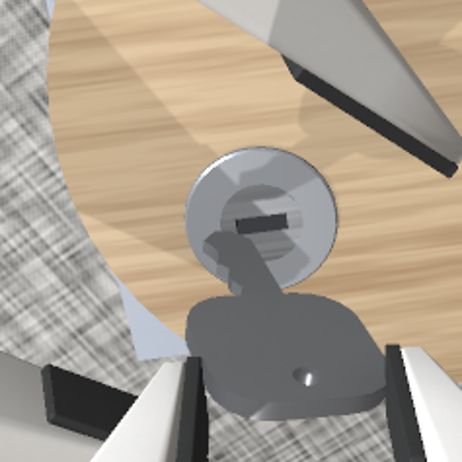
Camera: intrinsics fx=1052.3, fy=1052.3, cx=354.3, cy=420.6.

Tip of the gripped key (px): (221, 236)
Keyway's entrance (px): (261, 224)
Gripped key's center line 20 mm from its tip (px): (259, 303)
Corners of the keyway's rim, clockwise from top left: (235, 219), (286, 212), (288, 228), (237, 235)
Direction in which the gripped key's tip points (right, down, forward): [-0.37, -0.62, 0.70]
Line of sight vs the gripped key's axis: 34 deg
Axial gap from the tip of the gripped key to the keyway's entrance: 7.7 mm
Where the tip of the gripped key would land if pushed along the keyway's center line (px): (222, 217)
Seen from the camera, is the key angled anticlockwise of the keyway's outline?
No
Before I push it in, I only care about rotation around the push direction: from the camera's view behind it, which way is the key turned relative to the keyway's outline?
Clockwise
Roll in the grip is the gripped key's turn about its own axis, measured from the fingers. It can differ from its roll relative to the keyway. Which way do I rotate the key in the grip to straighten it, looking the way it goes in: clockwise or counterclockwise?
counterclockwise
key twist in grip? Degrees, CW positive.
+13°
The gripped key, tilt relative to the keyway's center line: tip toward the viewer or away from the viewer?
Toward
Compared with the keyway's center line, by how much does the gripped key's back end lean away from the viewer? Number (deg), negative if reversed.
6
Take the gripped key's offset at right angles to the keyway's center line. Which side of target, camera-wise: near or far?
Near.
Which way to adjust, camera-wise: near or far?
Far.
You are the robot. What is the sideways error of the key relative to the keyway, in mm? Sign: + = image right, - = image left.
-6.5 mm
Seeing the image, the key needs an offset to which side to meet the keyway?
The right
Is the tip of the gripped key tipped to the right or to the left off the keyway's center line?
Left
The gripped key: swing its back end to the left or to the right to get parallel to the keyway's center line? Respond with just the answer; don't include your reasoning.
Left
